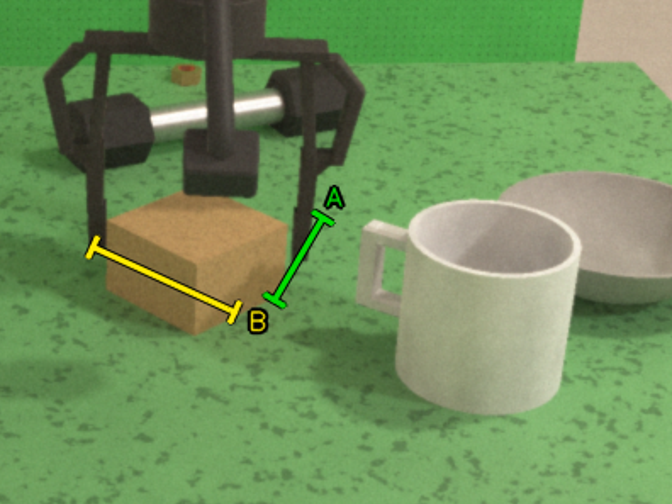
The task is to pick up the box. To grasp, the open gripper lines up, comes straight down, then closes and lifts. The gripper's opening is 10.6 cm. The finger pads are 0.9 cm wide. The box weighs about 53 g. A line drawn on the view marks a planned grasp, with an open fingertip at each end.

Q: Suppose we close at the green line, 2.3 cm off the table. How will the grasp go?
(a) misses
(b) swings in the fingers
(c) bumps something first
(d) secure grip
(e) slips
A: a
